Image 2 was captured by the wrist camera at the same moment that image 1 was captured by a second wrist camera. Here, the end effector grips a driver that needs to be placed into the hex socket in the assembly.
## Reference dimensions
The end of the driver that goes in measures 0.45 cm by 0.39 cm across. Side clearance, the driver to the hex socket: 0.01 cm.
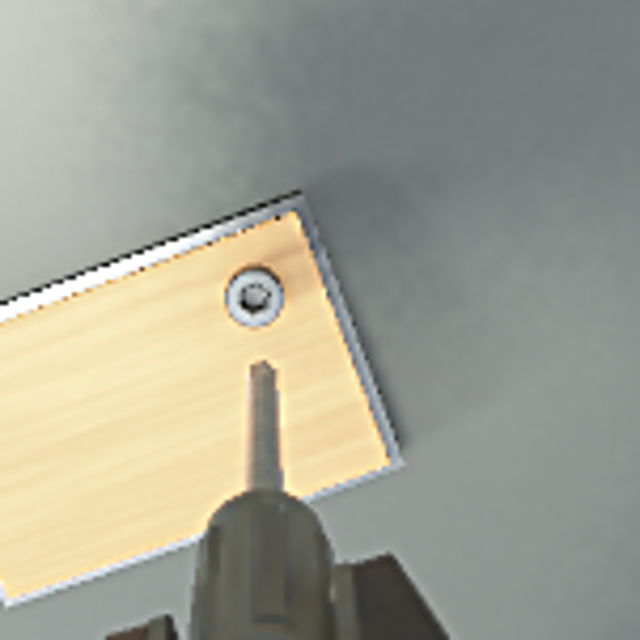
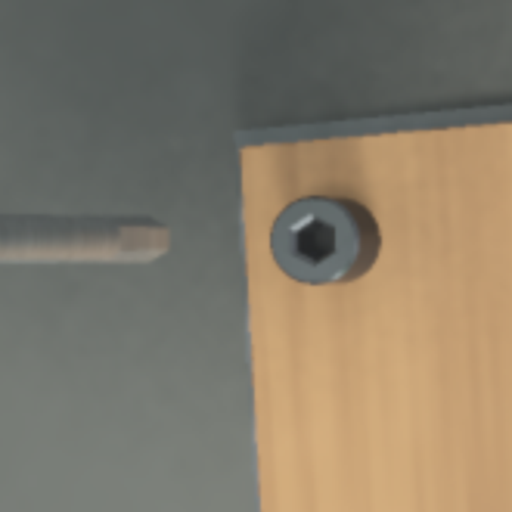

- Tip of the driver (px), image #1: (262, 374)
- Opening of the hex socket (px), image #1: (254, 299)
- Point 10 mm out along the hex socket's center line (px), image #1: (254, 309)
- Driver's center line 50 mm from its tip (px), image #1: (263, 466)
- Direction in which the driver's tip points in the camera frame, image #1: [0.00, -0.14, 0.99]
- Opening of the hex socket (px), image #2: (312, 240)
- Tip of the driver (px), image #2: (151, 238)
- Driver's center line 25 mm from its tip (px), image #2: (15, 238)
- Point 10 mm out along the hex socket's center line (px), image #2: (273, 240)
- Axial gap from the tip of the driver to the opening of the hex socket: 44.9 mm
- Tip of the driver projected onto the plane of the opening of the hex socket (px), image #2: (345, 238)
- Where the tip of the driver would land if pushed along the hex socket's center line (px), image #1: (261, 319)

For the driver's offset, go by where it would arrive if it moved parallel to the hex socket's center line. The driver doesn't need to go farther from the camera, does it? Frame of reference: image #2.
Yes, it does.

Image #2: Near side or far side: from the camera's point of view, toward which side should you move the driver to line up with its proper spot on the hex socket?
Far side
